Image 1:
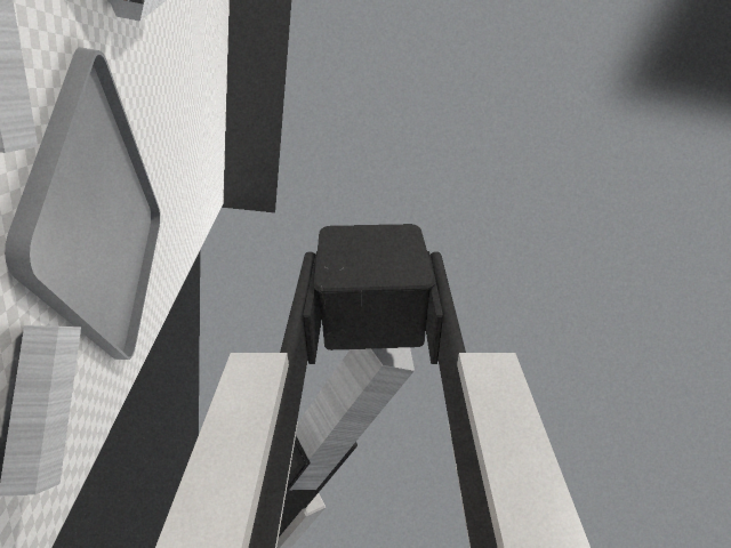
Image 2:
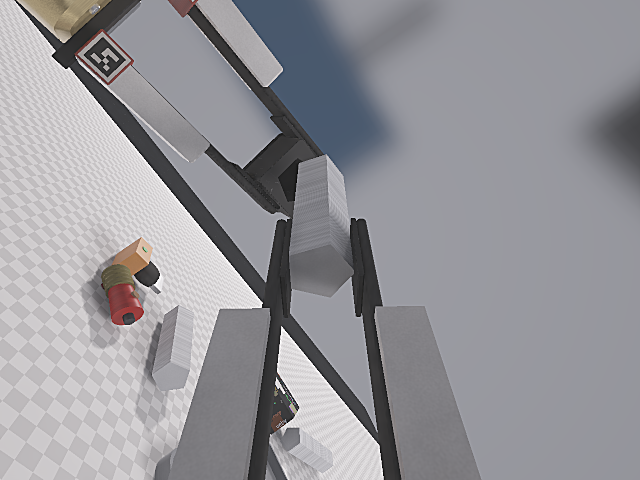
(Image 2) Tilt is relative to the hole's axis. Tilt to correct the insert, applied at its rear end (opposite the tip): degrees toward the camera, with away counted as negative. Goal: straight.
-22°

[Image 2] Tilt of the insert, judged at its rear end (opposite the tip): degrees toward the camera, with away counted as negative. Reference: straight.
22°

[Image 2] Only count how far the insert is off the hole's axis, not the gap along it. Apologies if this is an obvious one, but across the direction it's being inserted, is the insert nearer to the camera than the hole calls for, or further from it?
further

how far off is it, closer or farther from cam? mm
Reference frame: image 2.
farther, 2.0 mm

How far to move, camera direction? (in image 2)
2.0 mm toward the camera.

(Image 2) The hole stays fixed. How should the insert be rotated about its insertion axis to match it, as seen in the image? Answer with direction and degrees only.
counterclockwise 16 degrees

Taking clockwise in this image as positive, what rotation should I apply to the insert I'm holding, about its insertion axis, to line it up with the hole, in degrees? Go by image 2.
-16°

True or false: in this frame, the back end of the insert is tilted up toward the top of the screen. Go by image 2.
False

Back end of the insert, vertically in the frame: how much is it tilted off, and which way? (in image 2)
24°, down

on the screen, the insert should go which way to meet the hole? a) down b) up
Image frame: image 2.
a

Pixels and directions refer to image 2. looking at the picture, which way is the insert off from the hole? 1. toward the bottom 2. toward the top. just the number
2
